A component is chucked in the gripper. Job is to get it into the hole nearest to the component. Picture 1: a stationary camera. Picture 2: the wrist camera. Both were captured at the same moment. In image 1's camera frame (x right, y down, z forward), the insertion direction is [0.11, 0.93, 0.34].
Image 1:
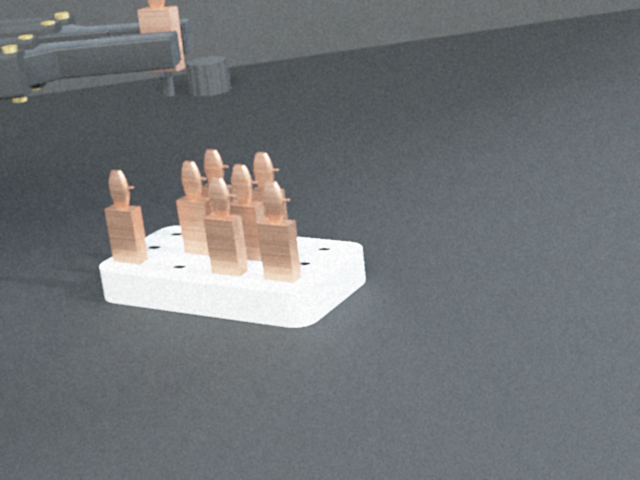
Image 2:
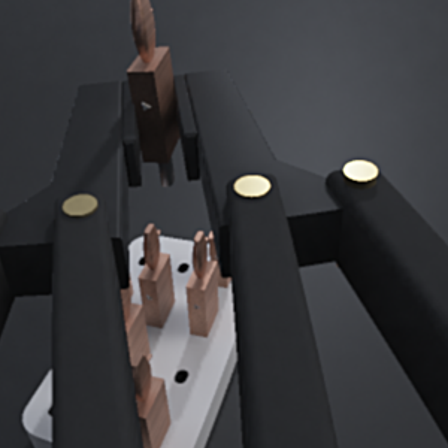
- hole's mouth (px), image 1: [179, 266]
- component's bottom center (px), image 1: [168, 95]
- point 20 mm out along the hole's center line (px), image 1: [170, 210]
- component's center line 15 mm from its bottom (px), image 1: [162, 48]
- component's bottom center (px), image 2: [168, 181]
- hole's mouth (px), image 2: [181, 376]
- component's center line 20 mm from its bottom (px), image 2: [154, 95]
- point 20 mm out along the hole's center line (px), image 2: [175, 328]
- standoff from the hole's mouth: 59.0 mm
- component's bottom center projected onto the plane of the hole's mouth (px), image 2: [186, 359]
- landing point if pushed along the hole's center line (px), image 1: [194, 267]
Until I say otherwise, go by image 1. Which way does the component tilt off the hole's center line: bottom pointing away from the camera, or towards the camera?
towards
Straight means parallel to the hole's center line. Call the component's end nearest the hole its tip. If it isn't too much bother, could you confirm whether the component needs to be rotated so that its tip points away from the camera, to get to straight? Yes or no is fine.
Yes
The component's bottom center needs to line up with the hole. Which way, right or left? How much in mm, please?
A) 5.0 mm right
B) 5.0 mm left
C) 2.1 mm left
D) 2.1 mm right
B
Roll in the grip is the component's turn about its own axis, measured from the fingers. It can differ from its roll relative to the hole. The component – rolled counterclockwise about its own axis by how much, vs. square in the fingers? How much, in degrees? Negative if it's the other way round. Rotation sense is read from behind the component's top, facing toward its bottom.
-18
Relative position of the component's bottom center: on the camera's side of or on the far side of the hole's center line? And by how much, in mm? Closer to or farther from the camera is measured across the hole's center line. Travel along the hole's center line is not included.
3.3 mm to the camera's side
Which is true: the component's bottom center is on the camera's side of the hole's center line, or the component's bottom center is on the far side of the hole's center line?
camera's side
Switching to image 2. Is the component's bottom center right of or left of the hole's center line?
right
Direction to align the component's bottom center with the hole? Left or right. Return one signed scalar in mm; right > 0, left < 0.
-1.9
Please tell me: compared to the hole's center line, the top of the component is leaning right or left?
left
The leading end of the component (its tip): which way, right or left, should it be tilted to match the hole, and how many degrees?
Left, 3°
